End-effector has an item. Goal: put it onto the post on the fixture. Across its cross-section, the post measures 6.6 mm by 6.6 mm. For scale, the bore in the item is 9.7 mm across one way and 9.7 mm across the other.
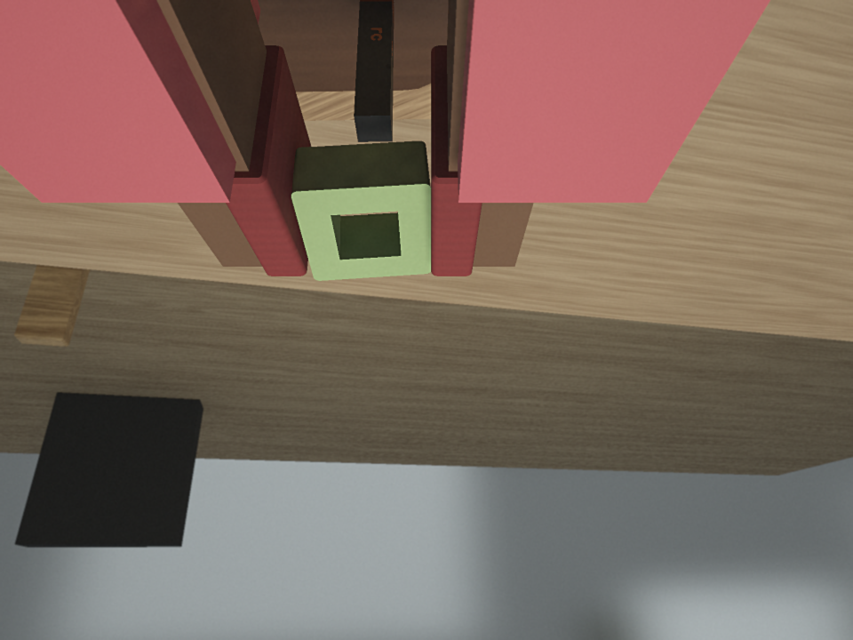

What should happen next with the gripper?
Tilt the item's tail end 2° left and 10° farther from the camera, pivoting on its leading end. Move the item 7.0 mm farther from the camera. Then push it straight on.
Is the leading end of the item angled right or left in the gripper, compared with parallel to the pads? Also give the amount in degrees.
Left, 4°
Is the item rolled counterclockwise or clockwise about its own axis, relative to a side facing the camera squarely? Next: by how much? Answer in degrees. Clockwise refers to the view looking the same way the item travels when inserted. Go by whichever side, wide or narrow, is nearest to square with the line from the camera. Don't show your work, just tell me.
Counterclockwise, 5°
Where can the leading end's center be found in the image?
(366, 192)
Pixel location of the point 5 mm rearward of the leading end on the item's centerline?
(367, 214)
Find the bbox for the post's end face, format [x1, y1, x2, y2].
[353, 115, 392, 142]
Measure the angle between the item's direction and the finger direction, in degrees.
77°
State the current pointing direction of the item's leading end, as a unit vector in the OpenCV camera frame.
[-0.08, -0.81, 0.58]
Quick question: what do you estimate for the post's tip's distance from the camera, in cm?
11.3 cm
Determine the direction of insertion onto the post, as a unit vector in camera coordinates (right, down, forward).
[-0.02, -0.90, 0.44]
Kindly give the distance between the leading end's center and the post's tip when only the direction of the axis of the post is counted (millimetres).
20.3 mm
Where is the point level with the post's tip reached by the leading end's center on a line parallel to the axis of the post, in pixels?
(370, 99)
